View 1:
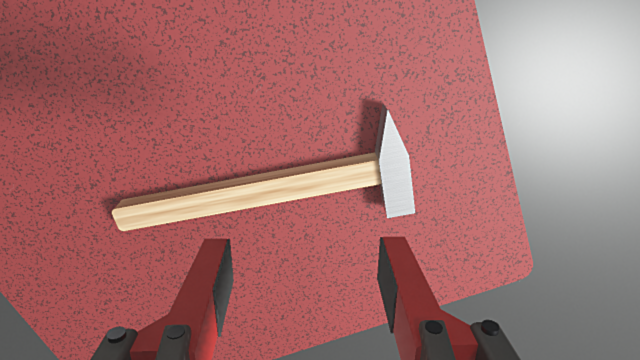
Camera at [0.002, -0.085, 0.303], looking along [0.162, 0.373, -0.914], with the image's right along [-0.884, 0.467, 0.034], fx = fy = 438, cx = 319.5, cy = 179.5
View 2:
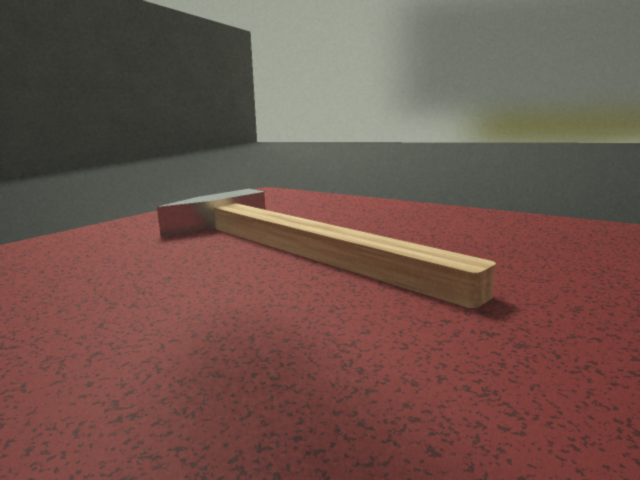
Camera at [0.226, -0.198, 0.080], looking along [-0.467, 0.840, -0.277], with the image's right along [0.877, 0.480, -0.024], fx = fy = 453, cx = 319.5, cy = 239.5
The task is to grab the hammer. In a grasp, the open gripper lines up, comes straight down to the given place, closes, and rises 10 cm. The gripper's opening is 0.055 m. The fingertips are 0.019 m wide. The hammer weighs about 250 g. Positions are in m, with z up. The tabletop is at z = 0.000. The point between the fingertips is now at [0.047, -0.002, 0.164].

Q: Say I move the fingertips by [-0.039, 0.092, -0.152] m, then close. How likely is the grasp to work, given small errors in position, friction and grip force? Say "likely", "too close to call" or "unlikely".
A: too close to call

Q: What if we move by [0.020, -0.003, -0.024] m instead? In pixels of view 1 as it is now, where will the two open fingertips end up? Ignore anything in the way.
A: [197, 241] and [324, 240]

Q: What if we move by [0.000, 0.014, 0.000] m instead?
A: [251, 285] and [392, 283]

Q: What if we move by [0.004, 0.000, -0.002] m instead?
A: [223, 261] and [367, 259]

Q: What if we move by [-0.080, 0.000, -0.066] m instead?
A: [393, 113] and [505, 113]
